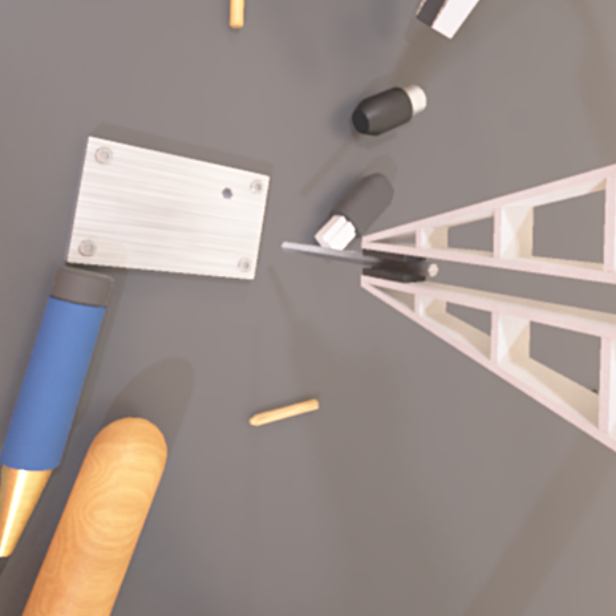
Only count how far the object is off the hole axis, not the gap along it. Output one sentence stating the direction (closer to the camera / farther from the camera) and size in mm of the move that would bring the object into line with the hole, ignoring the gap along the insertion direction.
Move it 20.2 mm closer to the camera.

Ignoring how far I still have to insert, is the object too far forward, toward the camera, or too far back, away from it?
It's too far back.

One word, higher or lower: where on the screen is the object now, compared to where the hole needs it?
lower

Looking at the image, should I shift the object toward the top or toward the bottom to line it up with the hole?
Shift it toward the top of the image.

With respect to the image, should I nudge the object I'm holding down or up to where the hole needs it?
up
